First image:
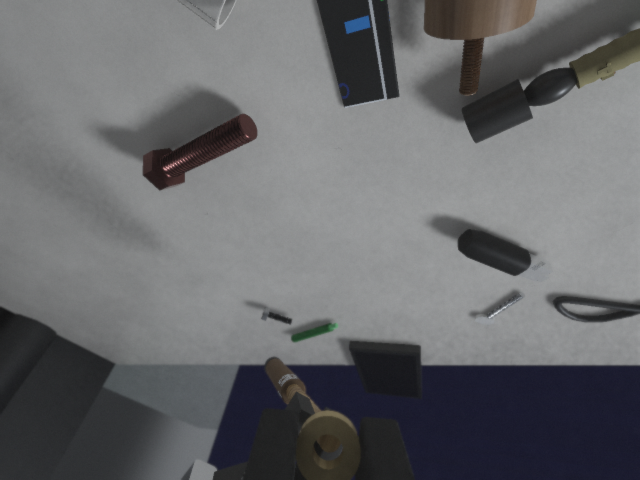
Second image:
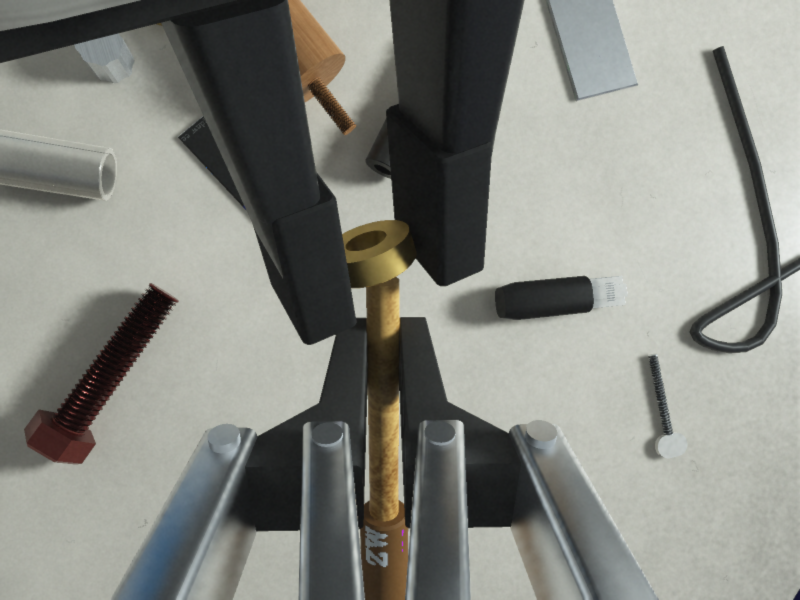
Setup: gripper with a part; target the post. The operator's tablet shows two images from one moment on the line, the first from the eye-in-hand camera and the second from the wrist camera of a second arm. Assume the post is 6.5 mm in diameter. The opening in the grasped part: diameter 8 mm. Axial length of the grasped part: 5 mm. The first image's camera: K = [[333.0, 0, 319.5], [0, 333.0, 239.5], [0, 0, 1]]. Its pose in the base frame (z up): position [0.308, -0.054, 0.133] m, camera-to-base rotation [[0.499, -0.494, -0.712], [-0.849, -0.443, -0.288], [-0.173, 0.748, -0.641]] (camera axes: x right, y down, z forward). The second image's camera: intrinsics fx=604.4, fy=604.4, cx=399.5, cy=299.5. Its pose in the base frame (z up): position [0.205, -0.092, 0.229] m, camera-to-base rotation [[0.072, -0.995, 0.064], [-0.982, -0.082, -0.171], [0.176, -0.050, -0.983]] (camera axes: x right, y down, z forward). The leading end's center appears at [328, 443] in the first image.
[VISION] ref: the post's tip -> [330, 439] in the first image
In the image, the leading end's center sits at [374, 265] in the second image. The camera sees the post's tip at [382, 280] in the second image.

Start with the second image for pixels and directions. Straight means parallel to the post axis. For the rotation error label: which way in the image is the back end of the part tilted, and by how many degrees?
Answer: Left, 17°
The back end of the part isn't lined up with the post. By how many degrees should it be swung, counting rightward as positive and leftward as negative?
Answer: +17°
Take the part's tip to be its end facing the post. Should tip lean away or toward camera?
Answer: toward
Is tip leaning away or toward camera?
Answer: away
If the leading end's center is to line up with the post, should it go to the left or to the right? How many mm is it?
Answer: 1.5 mm right
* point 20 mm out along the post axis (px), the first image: [356, 473]
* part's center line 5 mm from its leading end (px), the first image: [327, 451]
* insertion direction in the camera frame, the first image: [-0.26, 0.19, 0.95]
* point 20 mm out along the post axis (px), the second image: [382, 175]
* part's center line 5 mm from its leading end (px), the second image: [366, 242]
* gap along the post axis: 3.1 mm
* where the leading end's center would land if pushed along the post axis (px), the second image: [374, 281]
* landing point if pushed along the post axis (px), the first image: [325, 439]
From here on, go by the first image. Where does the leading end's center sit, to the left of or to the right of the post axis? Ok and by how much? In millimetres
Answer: 1.6 mm left
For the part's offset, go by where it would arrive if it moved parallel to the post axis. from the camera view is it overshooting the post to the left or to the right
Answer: to the left
